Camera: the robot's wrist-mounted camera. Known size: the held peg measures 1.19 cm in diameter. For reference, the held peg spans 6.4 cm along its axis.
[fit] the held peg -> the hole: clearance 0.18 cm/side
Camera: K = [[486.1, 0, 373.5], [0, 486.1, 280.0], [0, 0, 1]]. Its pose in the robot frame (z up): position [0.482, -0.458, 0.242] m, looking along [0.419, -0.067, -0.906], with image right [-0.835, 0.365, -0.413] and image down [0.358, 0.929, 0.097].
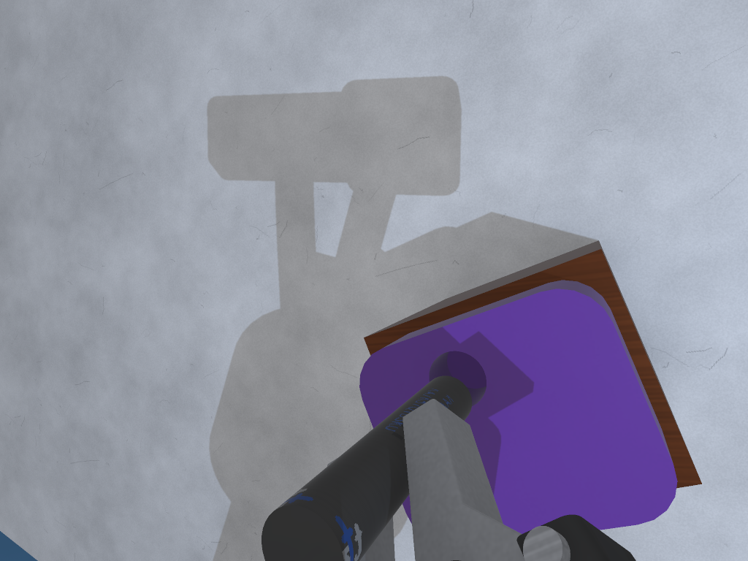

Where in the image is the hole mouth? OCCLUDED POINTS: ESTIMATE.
(457, 379)
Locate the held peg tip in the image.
(447, 400)
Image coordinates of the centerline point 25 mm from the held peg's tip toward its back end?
(411, 437)
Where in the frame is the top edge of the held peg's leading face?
(448, 375)
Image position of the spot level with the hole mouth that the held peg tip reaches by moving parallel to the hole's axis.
(459, 385)
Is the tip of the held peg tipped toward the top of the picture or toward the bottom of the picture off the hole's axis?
Down
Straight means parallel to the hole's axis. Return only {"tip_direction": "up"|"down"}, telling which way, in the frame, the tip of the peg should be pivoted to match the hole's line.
{"tip_direction": "up"}
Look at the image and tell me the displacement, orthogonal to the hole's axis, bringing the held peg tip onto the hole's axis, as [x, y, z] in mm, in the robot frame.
[0.1, -1.7, 0.0]
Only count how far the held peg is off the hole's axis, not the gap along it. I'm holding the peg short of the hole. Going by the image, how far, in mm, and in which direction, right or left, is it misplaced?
1 mm, right
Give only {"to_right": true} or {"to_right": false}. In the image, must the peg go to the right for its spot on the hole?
{"to_right": false}
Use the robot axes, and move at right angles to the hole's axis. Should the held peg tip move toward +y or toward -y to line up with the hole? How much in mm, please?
2 mm -y
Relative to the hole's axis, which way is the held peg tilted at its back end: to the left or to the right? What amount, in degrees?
0.2° left
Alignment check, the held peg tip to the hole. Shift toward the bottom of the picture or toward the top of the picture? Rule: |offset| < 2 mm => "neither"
neither
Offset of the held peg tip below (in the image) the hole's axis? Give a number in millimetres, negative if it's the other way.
2
